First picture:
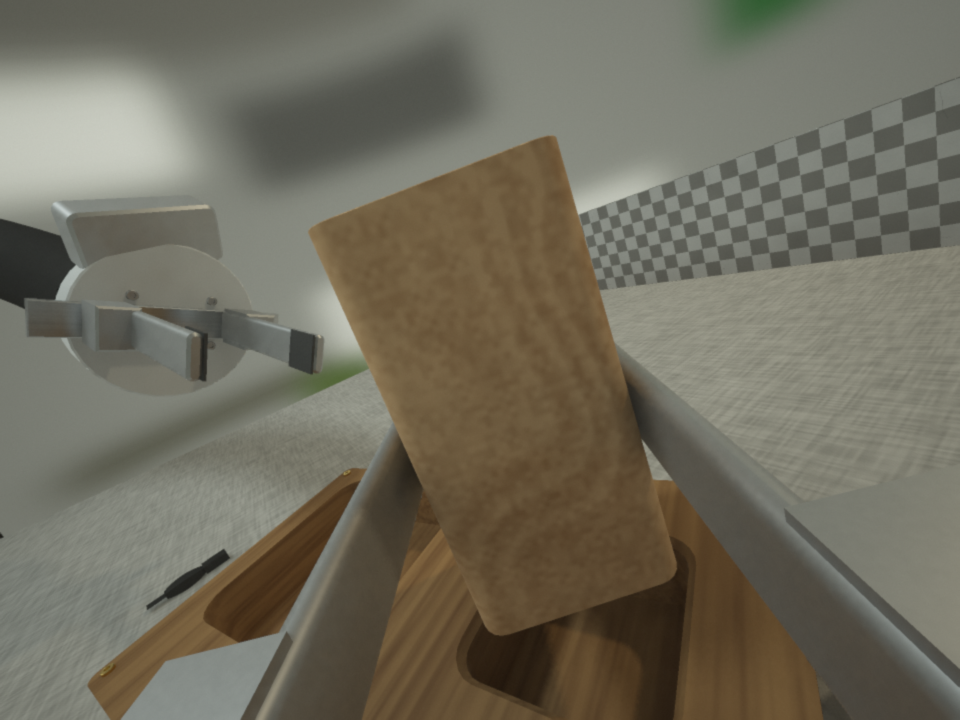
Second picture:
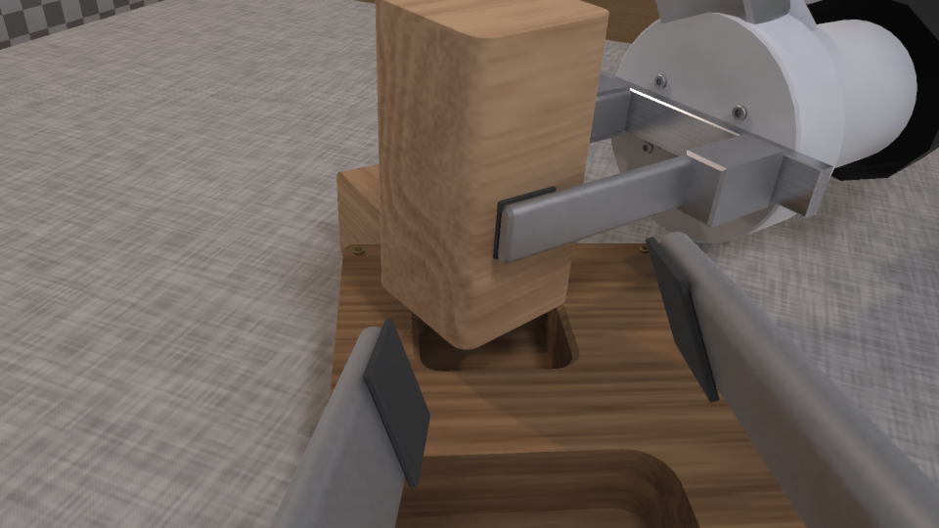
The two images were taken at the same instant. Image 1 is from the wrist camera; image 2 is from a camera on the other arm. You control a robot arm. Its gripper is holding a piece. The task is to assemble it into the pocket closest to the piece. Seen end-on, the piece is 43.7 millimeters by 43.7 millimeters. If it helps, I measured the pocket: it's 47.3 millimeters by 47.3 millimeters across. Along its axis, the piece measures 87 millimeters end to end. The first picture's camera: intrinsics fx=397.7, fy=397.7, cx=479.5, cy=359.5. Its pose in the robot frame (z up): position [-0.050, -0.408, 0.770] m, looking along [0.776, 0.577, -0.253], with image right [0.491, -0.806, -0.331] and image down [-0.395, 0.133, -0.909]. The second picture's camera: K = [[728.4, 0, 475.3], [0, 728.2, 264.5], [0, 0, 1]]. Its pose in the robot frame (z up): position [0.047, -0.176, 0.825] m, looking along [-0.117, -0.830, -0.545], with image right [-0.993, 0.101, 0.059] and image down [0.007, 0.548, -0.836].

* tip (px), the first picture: (559, 538)
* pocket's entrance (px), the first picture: (576, 602)
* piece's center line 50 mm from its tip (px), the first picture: (495, 362)
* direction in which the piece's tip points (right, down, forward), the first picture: [0.34, 0.91, 0.24]
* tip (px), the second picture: (473, 290)
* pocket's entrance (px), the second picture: (490, 317)
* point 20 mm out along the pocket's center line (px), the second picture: (495, 266)
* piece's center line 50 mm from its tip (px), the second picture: (482, 141)
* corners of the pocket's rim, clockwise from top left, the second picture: (415, 277), (548, 276), (577, 363), (420, 367)
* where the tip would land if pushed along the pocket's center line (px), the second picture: (470, 323)
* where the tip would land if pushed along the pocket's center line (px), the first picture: (573, 577)

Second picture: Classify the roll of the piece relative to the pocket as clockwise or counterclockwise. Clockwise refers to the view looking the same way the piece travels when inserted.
counterclockwise

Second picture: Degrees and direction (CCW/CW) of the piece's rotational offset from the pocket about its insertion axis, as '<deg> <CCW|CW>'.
34 CCW

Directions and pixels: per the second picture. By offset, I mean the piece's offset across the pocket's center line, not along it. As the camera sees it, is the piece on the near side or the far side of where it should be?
the near side

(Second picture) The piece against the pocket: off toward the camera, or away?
toward the camera

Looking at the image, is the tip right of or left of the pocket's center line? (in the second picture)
left

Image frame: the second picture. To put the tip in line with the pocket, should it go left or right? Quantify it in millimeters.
right, 6 mm

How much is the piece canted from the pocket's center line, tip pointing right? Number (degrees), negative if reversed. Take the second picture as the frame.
0

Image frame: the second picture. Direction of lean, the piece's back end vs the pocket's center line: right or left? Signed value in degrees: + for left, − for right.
0

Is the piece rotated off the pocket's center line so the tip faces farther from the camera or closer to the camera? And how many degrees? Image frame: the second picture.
farther, 1°

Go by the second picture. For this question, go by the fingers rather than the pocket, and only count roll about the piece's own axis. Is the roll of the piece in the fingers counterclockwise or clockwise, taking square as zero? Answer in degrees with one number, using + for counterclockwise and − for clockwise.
5
